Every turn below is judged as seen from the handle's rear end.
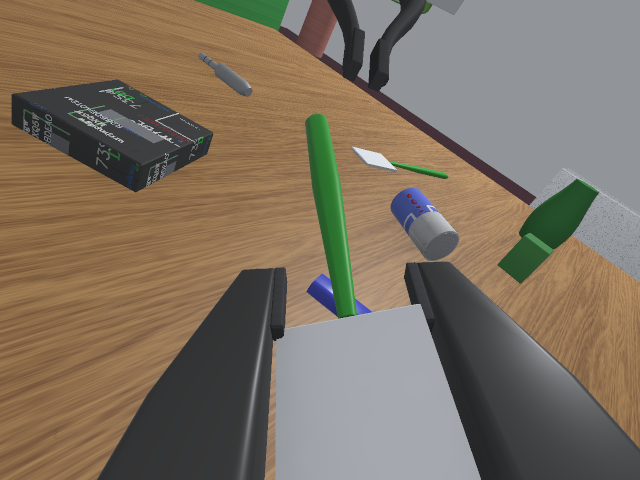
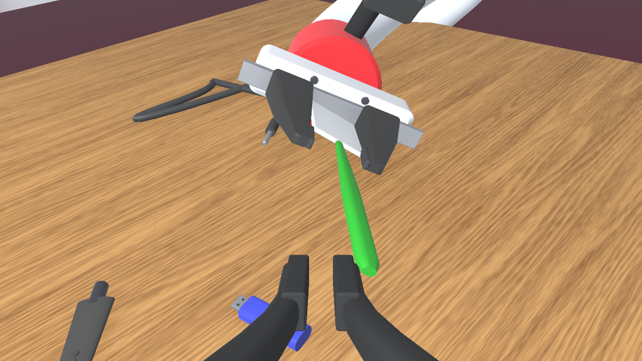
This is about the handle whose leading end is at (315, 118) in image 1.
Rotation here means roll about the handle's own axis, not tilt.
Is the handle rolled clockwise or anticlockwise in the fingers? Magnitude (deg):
Anticlockwise, 10°
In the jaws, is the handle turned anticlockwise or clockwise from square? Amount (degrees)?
Anticlockwise, 10°
